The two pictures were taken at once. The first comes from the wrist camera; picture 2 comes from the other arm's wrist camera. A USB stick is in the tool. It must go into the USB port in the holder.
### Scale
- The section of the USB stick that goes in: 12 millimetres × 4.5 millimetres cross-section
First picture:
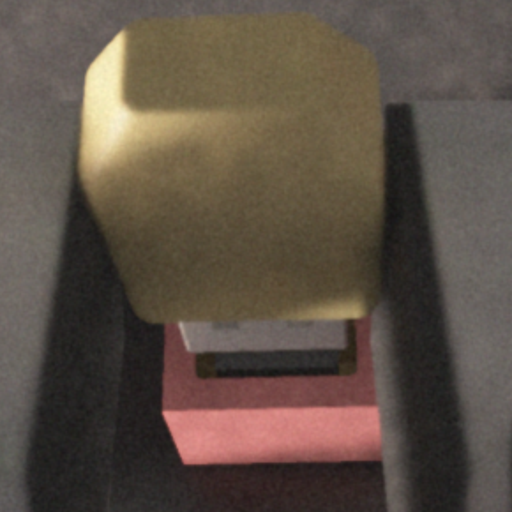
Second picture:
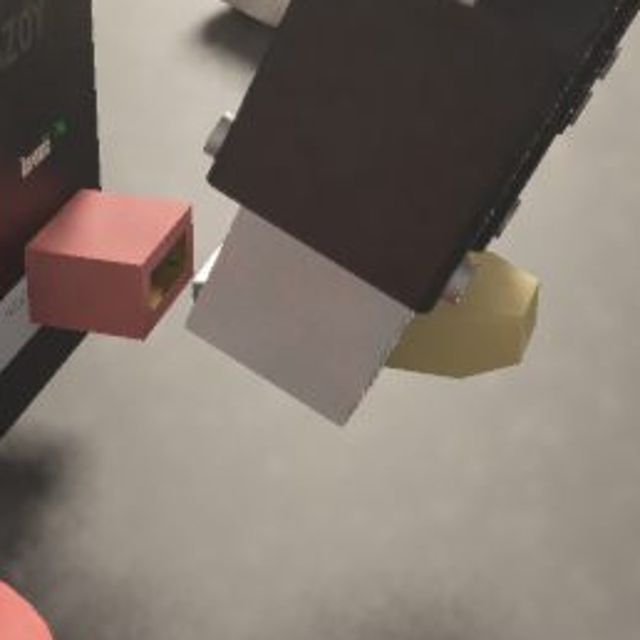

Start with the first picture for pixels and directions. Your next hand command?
It's lined up and straight, so guide it straight in.
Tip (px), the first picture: (267, 322)
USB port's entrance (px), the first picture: (275, 345)
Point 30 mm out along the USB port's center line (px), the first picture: (246, 175)
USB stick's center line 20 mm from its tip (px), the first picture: (247, 209)
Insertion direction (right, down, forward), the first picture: [0.08, 0.54, 0.84]
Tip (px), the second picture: (208, 275)
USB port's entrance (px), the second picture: (168, 270)
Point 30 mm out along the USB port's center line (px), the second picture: (412, 305)
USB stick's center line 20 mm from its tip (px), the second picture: (371, 298)
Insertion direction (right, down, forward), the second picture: [-0.92, -0.13, 0.36]
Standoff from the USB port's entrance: 5 mm
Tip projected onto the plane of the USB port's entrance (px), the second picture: (169, 269)
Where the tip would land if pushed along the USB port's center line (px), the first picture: (271, 345)
